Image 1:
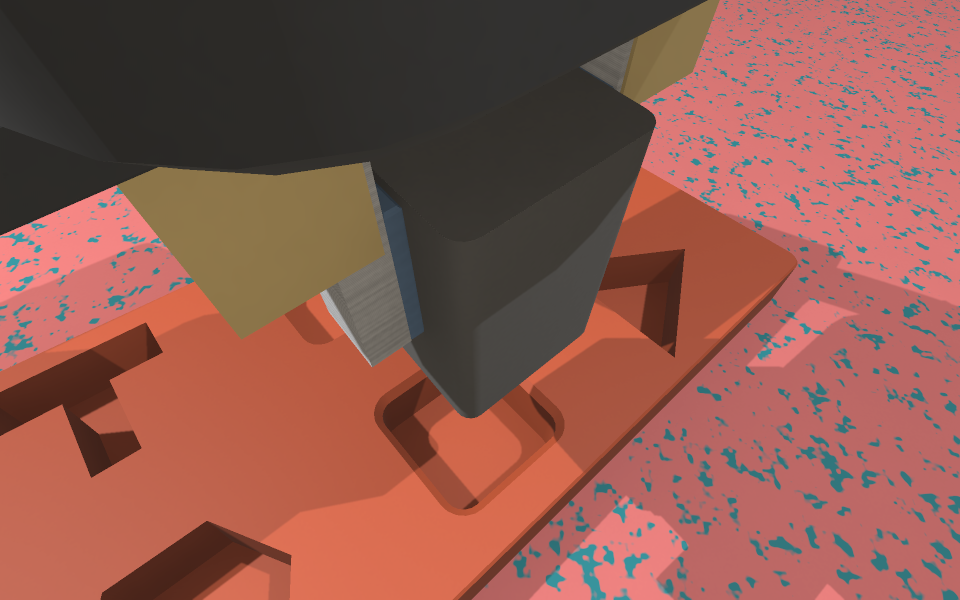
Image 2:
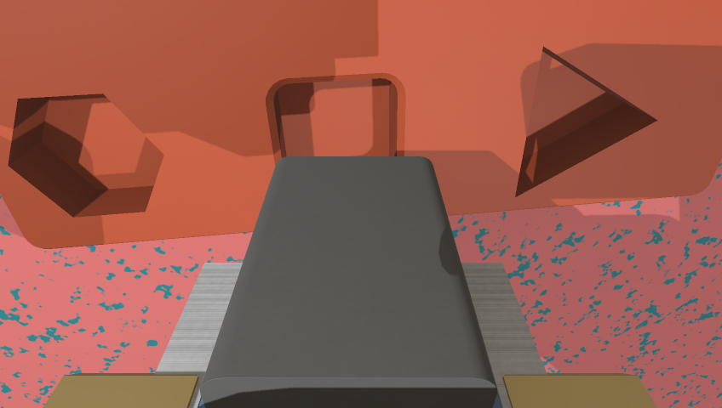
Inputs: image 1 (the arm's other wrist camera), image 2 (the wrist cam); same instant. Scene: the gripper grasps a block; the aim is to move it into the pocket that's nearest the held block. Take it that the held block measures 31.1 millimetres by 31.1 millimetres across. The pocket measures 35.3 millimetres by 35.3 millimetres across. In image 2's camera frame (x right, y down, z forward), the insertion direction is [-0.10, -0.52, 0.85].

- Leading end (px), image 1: [479, 317]
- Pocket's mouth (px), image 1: [469, 416]
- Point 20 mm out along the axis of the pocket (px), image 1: [471, 375]
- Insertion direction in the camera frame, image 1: [-0.04, 0.65, 0.76]
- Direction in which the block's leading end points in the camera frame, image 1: [0.00, 0.56, 0.83]
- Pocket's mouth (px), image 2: [339, 142]
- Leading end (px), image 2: [354, 220]
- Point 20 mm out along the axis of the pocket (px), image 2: [343, 173]
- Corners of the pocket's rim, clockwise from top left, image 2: [270, 86], [399, 79], [397, 189], [286, 198]
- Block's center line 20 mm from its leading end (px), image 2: [353, 289]
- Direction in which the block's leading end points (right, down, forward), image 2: [0.00, -0.57, 0.82]
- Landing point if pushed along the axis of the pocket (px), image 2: [342, 144]
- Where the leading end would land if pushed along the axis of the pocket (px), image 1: [473, 415]

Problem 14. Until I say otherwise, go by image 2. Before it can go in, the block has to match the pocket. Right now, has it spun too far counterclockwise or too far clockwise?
clockwise

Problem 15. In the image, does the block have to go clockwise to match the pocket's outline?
No.

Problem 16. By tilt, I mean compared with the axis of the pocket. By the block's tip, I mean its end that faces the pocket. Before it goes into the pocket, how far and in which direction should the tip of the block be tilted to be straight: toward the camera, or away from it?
2.6° away from the camera

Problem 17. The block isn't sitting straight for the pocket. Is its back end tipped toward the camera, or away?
Away

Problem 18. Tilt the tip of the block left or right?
Left

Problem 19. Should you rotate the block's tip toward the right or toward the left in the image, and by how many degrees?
Toward the left, 6.2°

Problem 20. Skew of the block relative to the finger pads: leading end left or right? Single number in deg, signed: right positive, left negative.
0.0

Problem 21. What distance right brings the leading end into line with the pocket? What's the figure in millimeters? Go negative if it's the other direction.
-0.9

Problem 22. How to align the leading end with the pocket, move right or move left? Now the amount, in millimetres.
0.9 mm left
